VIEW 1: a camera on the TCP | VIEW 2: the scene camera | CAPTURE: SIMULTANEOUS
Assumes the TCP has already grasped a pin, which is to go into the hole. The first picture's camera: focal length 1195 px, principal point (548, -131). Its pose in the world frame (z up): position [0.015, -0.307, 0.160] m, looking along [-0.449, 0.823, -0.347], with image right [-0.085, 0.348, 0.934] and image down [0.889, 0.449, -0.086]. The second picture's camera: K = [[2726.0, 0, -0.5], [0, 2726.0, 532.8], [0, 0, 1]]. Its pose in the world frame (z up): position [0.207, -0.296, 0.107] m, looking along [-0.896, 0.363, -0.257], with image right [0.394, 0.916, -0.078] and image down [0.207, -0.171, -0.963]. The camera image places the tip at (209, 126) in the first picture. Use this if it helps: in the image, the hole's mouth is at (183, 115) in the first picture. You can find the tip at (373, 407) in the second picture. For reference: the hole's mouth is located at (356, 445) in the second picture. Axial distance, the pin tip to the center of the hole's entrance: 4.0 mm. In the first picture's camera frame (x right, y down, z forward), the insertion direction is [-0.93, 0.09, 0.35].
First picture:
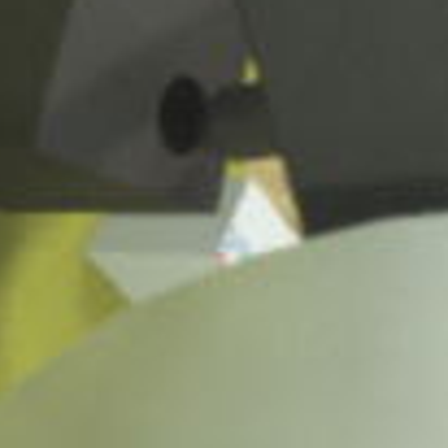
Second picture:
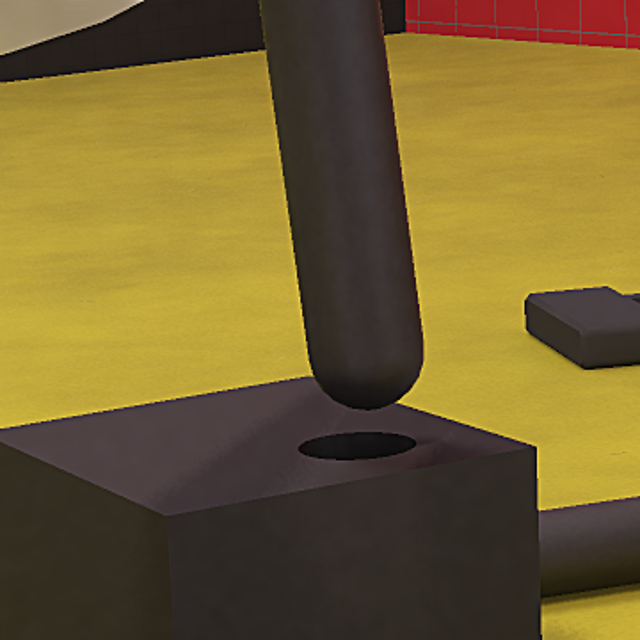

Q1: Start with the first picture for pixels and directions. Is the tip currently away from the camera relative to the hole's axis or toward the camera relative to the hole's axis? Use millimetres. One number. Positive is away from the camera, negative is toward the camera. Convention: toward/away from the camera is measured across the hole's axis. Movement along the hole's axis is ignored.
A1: 0.9

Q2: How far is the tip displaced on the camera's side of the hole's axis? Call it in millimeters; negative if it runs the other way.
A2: -0.9

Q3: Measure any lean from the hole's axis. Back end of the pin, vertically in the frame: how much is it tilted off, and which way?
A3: 5°, up

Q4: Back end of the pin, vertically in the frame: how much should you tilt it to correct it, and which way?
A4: 5°, down

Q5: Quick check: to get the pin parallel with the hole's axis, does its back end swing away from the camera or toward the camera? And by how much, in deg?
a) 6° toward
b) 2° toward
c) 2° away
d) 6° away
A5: c

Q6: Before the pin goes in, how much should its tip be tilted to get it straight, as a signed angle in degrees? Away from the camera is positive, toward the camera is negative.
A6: -2°

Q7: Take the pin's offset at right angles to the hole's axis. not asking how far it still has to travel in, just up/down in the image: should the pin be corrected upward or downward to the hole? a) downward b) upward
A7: b

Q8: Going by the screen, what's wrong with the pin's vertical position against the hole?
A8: It's low
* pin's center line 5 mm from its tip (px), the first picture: (236, 122)
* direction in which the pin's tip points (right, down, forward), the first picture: [-0.91, 0.17, 0.37]
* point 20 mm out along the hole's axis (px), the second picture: (347, 250)
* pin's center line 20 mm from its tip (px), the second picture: (347, 211)
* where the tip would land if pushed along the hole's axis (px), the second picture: (375, 446)
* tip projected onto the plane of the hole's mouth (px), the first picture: (187, 126)
